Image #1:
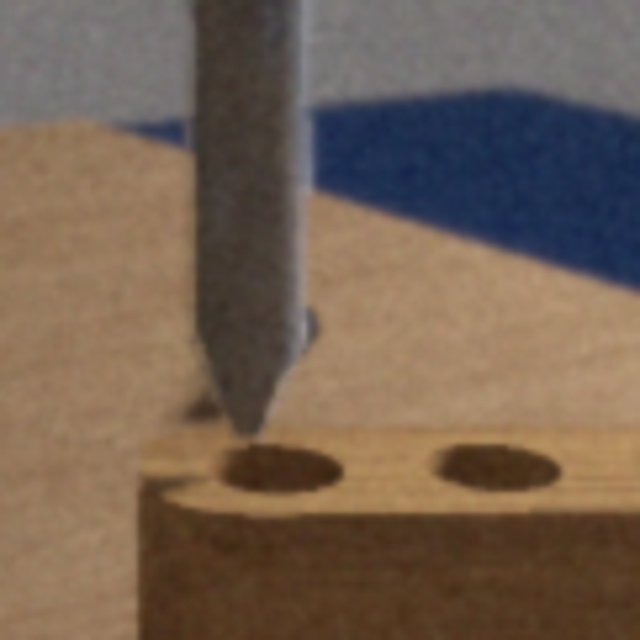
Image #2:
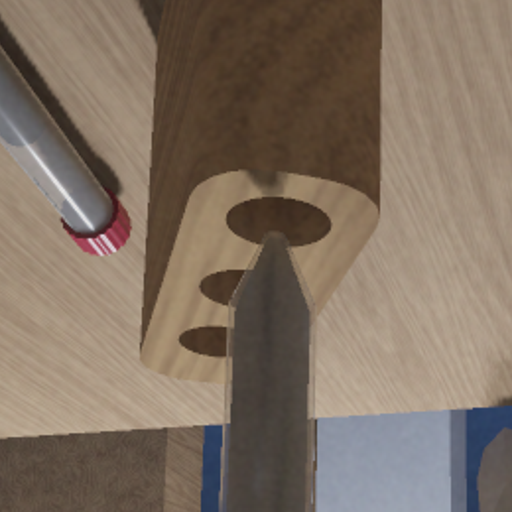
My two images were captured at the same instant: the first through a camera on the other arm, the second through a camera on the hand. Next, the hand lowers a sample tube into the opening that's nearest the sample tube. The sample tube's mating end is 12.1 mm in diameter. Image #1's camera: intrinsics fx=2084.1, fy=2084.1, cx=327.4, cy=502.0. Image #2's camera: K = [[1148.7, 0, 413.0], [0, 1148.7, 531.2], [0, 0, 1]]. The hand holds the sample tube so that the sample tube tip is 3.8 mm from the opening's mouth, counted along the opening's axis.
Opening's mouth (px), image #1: (273, 468)
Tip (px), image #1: (246, 438)
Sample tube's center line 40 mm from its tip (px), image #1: (247, 53)
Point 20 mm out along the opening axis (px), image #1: (281, 285)
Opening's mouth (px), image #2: (278, 223)
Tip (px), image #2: (275, 236)
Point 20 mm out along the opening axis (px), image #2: (275, 354)
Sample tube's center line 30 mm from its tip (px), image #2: (268, 438)
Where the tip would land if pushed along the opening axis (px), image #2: (276, 212)
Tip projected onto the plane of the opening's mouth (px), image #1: (245, 472)

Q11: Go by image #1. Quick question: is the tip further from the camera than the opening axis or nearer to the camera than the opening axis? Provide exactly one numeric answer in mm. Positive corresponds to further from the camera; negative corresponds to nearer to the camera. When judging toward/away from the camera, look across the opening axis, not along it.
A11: -1.5

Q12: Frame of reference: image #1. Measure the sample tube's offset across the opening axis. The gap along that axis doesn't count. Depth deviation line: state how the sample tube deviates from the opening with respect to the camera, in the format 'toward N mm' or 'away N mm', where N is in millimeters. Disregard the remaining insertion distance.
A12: toward 1.5 mm

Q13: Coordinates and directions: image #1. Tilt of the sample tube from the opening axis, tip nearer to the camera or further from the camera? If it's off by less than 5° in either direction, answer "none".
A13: none

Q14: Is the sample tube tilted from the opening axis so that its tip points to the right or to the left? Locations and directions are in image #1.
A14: Right

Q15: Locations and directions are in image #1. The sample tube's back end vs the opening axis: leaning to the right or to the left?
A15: Left

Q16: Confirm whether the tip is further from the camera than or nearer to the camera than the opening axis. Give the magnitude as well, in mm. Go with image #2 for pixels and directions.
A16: Nearer, 3.3 mm

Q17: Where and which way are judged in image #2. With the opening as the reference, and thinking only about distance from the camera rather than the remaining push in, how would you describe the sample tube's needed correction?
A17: Further from the camera

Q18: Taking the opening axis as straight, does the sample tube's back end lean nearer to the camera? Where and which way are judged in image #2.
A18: Yes
